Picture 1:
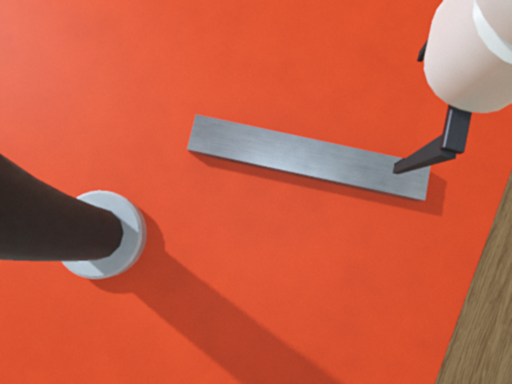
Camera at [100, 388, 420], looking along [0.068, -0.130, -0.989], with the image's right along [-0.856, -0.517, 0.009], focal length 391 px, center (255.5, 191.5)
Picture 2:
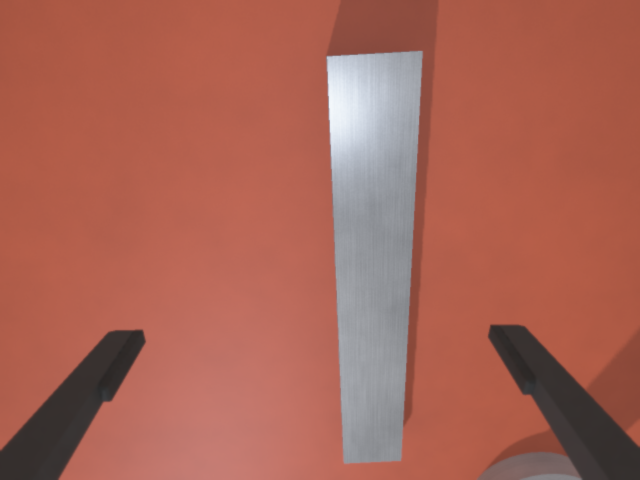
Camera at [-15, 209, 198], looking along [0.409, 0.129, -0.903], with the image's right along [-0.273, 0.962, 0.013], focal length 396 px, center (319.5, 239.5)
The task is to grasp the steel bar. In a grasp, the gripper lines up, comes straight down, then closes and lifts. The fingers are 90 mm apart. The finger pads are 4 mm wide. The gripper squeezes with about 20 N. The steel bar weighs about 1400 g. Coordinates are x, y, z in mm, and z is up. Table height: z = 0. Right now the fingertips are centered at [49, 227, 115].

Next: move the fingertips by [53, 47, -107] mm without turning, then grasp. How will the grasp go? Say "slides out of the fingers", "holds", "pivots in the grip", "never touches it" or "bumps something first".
holds

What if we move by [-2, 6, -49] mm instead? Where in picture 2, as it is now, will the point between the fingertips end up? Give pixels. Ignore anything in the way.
[332, 247]

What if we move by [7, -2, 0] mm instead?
[302, 350]

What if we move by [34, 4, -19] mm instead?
[302, 377]
